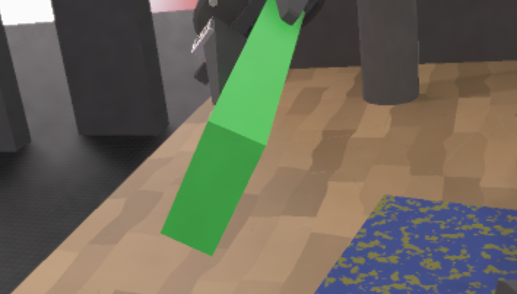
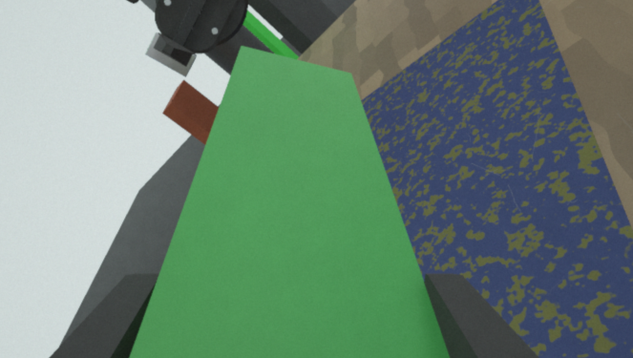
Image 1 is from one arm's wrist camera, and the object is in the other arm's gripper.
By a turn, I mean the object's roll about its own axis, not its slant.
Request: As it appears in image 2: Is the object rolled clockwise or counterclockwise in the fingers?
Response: clockwise

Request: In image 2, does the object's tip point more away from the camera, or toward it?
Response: away

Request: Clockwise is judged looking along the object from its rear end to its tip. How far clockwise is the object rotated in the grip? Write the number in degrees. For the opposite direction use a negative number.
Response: +14
